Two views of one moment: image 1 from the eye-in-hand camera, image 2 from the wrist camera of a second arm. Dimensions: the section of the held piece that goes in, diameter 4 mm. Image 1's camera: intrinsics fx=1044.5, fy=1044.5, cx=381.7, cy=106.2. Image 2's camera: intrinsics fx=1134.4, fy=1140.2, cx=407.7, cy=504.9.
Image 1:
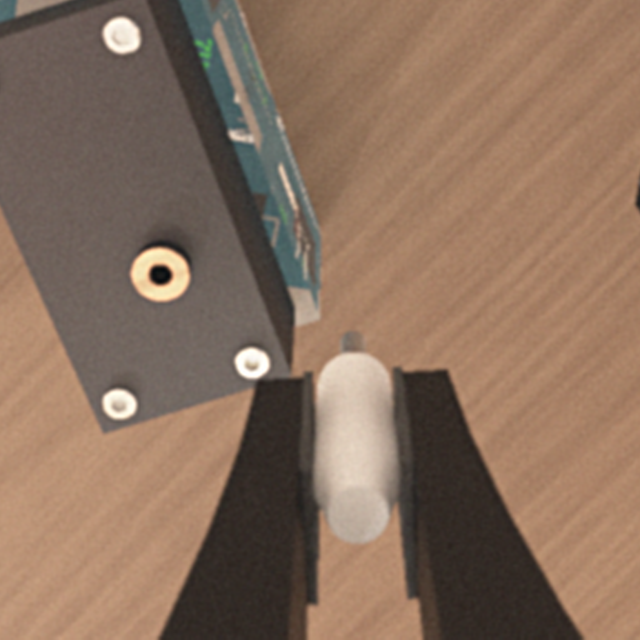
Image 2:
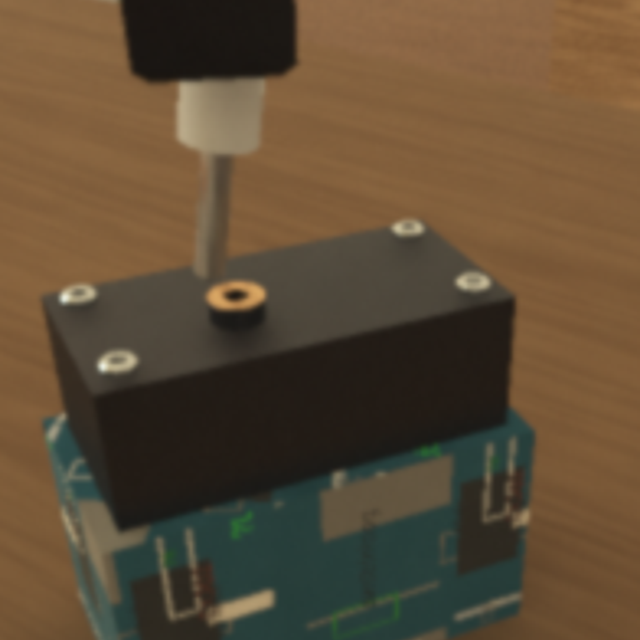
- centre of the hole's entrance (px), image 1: [160, 274]
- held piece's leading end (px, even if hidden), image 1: [352, 341]
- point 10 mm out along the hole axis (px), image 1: [150, 301]
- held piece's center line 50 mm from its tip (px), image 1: [357, 505]
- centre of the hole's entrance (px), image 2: [235, 295]
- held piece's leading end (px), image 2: [209, 276]
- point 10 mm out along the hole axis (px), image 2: [230, 238]
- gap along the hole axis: 19.0 mm
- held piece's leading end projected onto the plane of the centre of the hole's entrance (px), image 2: [222, 400]
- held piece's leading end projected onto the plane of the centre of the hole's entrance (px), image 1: [350, 286]

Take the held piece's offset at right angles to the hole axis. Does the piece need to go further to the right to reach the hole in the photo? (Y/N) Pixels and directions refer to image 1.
N

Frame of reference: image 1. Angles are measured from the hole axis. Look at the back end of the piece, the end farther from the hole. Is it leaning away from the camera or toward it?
Toward it

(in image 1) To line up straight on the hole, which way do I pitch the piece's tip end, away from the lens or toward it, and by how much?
Toward the lens, 9°

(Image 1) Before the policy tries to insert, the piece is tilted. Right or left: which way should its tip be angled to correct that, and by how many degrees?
Left, 2 degrees

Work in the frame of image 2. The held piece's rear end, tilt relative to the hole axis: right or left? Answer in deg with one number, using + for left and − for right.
-9
